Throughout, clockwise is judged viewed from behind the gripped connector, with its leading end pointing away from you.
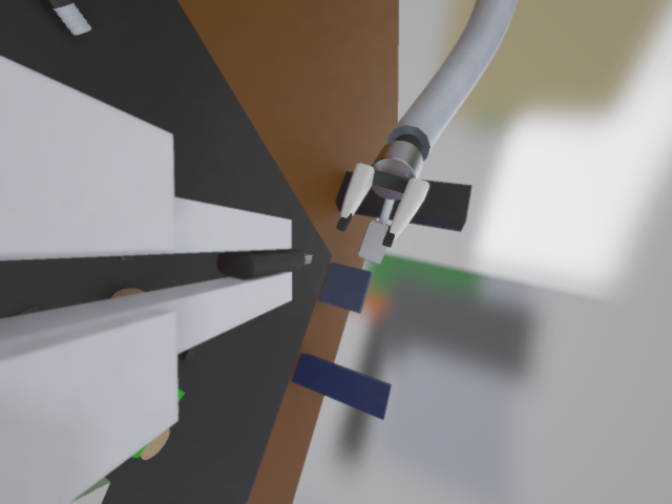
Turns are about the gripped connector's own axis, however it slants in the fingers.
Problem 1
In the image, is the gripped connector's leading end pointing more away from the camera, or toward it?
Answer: away
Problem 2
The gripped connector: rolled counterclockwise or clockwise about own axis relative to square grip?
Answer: clockwise
